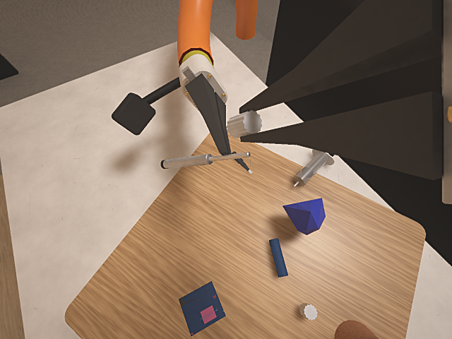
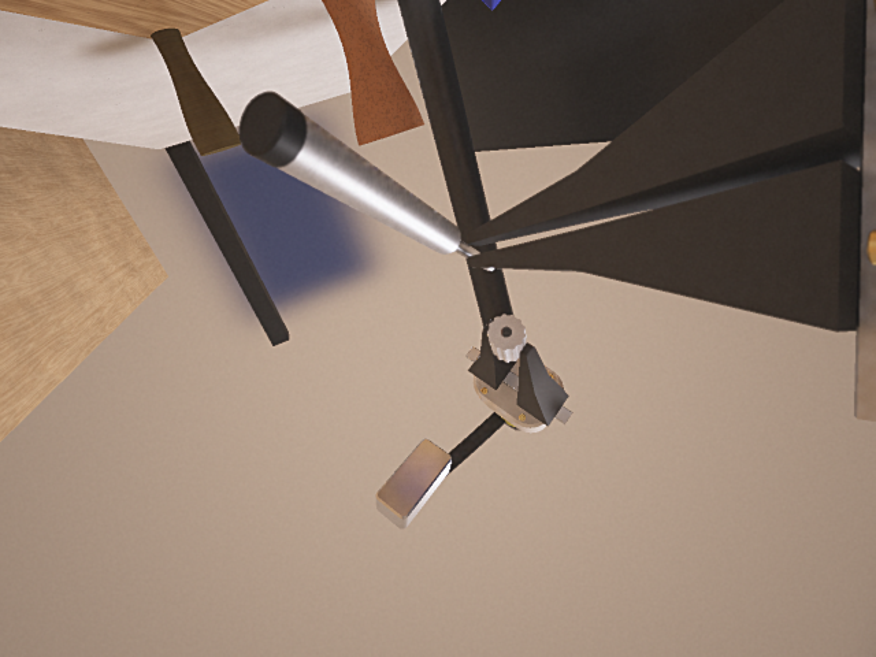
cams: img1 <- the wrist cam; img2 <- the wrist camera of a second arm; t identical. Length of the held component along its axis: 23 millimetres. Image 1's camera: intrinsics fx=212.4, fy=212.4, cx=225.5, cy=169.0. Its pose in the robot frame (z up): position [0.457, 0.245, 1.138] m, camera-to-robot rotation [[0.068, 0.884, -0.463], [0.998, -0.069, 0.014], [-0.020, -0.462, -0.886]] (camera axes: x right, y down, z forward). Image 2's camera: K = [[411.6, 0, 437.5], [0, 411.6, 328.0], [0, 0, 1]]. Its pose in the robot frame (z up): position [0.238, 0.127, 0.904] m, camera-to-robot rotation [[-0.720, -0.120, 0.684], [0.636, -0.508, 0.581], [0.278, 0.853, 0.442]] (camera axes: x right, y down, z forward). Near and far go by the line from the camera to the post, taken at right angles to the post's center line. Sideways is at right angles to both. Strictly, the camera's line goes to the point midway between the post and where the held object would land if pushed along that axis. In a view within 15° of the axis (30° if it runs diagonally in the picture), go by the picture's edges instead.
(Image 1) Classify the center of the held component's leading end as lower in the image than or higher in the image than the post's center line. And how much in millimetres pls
Higher, 25 mm
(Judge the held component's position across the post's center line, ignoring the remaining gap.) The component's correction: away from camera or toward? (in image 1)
Away from the camera.
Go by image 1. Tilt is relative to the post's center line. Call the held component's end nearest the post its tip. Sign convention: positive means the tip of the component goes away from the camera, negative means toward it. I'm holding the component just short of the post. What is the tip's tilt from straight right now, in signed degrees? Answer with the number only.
19
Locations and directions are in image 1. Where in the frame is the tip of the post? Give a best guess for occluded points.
x=249, y=154
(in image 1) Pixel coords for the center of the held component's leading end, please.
x=235, y=127
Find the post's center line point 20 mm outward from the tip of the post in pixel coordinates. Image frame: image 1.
x=269, y=152
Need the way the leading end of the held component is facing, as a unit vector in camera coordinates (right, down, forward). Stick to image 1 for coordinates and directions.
[-0.53, -0.01, 0.85]
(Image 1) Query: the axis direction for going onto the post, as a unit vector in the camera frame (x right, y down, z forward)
[-0.77, 0.05, 0.63]
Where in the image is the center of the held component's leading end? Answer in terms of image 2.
x=506, y=332
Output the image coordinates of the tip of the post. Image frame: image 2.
x=490, y=266
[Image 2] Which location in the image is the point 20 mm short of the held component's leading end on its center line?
x=508, y=344
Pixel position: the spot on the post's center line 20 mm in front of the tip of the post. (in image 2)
x=502, y=273
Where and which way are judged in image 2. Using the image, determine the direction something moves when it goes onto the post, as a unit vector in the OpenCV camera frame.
[-0.43, -0.06, -0.90]
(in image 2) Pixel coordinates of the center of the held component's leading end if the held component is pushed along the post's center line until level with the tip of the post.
x=504, y=331
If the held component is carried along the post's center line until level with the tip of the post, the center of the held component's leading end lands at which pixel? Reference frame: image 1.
x=232, y=127
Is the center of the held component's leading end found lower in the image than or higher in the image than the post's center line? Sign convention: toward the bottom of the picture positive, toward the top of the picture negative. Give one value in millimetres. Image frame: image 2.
25
